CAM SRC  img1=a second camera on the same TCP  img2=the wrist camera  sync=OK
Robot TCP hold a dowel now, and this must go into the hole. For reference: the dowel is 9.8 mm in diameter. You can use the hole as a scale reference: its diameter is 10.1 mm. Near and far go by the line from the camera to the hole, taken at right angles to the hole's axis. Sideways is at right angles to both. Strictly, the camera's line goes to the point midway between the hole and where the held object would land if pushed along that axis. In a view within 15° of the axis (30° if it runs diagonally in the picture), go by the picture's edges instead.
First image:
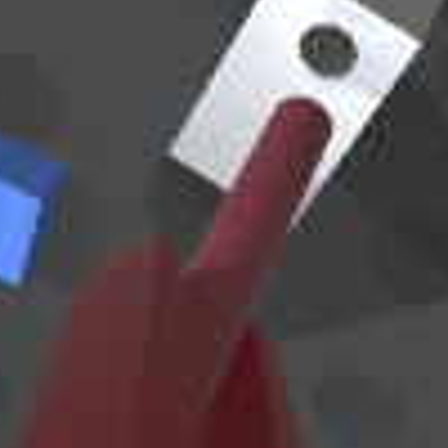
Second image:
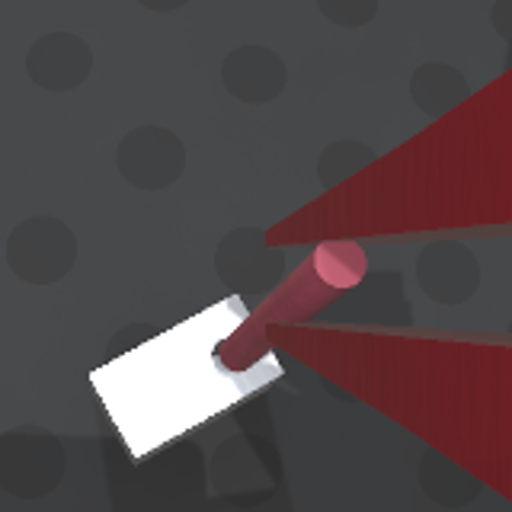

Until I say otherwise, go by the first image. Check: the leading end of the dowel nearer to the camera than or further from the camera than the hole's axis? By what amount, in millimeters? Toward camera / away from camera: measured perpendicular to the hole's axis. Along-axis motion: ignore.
1.7 mm further

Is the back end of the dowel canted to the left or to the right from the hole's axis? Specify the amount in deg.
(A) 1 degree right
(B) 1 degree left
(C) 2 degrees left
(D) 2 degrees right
D

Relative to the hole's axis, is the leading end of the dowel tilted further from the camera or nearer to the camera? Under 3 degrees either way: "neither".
further

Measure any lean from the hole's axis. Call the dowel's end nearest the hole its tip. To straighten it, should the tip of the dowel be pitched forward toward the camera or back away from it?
The tip should be pitched forward toward the camera.
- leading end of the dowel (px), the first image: (302, 124)
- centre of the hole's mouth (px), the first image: (327, 51)
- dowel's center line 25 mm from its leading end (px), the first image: (262, 202)
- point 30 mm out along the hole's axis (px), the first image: (271, 141)
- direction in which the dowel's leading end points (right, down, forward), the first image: [0.29, -0.52, 0.80]
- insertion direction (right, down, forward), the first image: [0.36, -0.57, 0.73]
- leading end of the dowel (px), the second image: (237, 353)
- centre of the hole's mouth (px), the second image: (229, 355)
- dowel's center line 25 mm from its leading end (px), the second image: (261, 332)
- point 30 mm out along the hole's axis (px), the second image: (242, 333)
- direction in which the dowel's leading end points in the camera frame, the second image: [-0.27, 0.26, 0.93]
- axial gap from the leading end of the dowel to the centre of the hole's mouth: 19.6 mm
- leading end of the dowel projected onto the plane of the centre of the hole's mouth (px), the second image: (229, 365)
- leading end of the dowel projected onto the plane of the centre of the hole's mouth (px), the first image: (336, 66)
